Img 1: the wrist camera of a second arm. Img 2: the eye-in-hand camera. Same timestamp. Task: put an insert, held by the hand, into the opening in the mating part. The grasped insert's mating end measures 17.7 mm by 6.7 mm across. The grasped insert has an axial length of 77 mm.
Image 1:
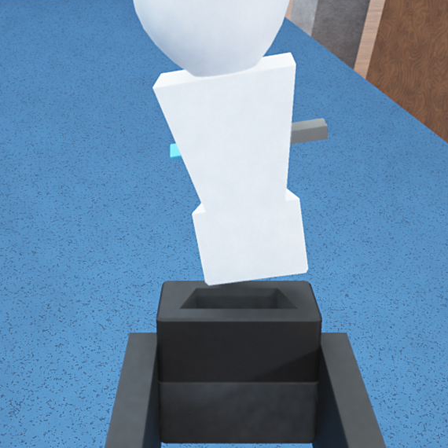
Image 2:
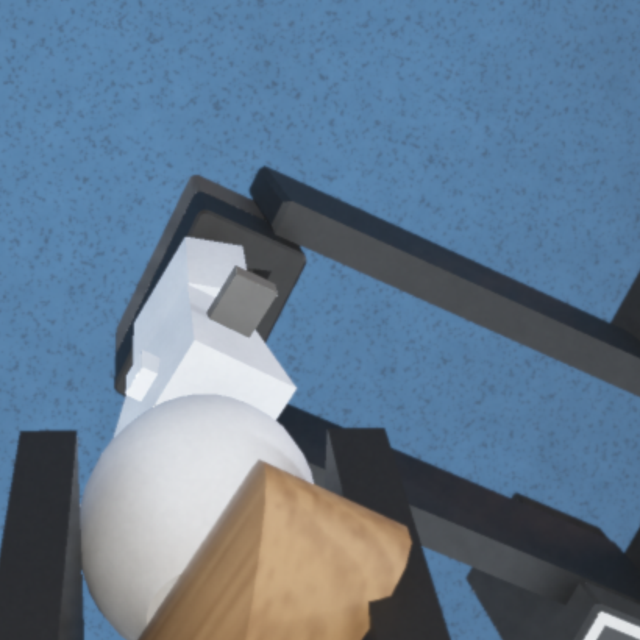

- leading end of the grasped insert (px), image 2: (183, 289)
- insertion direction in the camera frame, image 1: [0.00, 0.95, 0.33]

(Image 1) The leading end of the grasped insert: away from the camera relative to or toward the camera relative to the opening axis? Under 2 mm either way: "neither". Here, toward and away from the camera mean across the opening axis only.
away

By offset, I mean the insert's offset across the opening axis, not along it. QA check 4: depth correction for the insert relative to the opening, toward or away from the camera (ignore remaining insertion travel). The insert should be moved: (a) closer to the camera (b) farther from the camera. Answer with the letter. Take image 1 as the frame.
a
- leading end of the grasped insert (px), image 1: (256, 270)
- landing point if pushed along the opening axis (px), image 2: (182, 283)

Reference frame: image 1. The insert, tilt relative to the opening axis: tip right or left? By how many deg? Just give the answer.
right, 9°

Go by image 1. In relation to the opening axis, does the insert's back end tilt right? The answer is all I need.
no
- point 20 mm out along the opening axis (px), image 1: (239, 184)
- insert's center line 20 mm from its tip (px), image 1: (239, 163)

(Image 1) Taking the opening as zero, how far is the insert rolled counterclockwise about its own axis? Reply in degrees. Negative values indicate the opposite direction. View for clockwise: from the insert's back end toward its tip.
-3

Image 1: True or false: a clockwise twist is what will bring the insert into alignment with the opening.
False
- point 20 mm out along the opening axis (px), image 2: (220, 379)
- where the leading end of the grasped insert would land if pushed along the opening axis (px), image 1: (256, 284)
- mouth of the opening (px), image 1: (237, 298)

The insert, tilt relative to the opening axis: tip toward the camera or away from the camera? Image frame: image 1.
away

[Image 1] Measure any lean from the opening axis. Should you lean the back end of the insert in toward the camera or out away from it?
away
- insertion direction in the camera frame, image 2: [-0.01, -0.21, 0.98]
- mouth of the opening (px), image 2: (209, 325)
